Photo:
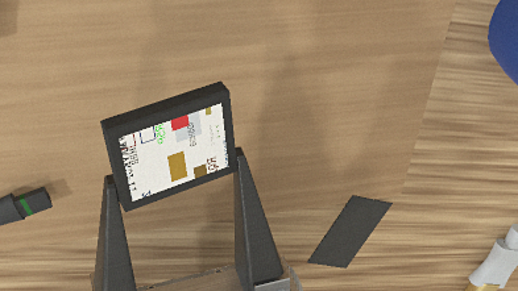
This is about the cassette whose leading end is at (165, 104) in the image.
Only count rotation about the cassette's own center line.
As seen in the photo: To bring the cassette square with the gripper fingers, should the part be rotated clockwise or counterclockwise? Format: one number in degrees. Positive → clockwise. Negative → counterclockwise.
10
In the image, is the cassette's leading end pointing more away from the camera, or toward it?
Toward
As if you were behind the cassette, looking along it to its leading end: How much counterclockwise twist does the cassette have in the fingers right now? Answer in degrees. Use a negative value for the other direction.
-10
